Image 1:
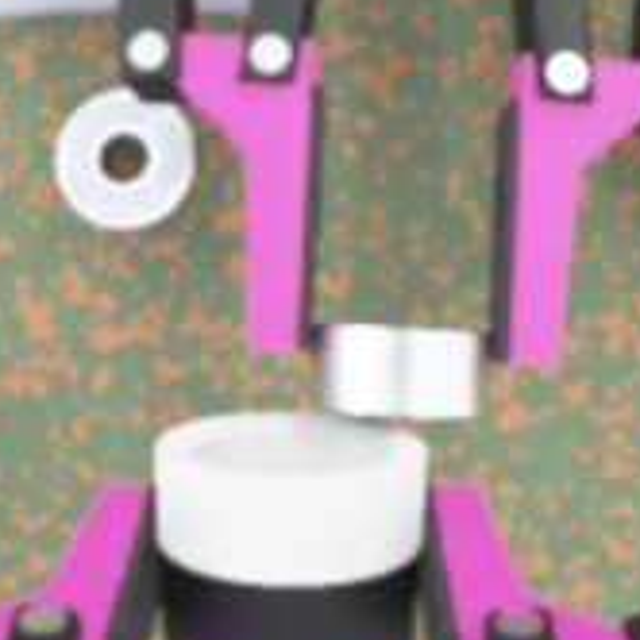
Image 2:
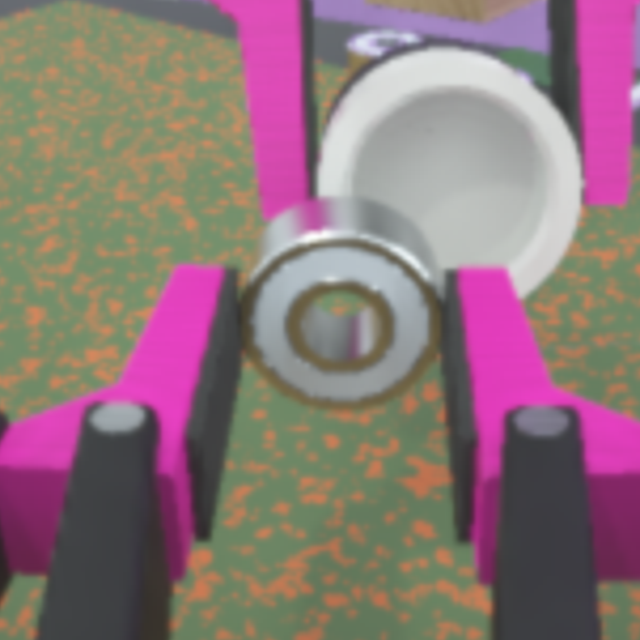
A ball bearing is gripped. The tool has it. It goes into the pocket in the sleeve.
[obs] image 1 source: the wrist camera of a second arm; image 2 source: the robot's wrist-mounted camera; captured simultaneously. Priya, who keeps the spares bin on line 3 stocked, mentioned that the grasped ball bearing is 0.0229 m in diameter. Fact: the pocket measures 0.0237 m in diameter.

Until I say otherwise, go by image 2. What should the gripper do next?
Tilt the ball bearing's rear end 3.3° right and 9.7° to the near side, pivoting on its leading end. Move the ball bearing 14.4 mm right and 8.1 mm to the near side. Then guide it straight in.
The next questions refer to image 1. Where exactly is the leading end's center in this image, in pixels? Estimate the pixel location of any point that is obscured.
[398, 409]
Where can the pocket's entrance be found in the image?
[291, 444]
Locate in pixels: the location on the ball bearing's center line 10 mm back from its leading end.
[402, 330]
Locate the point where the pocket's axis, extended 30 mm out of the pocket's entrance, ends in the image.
[295, 187]
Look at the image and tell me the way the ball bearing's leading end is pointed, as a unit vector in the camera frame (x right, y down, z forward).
[-0.06, 1.00, 0.04]
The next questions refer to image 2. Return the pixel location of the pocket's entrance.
[450, 193]
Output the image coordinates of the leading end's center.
[342, 284]
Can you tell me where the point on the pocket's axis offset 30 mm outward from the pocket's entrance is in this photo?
[478, 266]
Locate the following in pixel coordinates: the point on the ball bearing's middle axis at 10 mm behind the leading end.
[340, 326]
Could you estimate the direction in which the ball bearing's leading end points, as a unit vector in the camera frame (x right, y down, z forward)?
[0.00, -0.38, 0.93]
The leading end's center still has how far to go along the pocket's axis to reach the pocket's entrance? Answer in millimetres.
2.2 mm
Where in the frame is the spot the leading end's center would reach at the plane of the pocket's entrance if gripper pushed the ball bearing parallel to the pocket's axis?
[342, 278]
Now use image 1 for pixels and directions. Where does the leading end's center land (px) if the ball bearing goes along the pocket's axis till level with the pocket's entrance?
[397, 426]
